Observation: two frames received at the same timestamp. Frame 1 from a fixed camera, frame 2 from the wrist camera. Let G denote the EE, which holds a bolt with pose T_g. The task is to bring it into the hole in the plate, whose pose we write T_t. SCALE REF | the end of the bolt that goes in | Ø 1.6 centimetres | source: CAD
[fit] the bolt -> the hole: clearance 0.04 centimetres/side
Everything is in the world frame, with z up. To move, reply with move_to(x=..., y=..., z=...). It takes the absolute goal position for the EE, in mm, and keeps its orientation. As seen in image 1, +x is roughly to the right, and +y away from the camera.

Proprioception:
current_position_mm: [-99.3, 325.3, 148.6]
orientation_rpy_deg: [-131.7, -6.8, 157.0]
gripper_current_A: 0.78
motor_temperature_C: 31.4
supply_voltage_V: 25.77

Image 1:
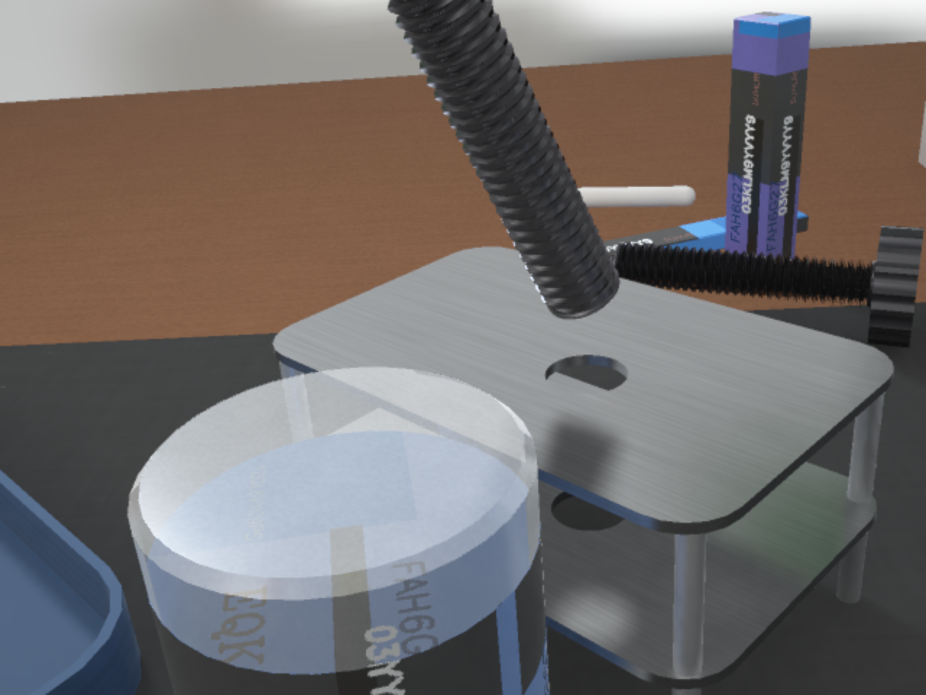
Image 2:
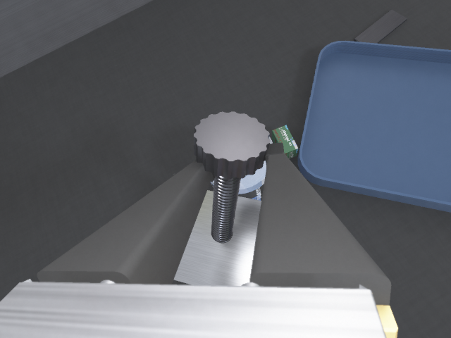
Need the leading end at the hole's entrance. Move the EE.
move_to(x=-99.1, y=321.6, z=132.5)
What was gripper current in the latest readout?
0.78 A
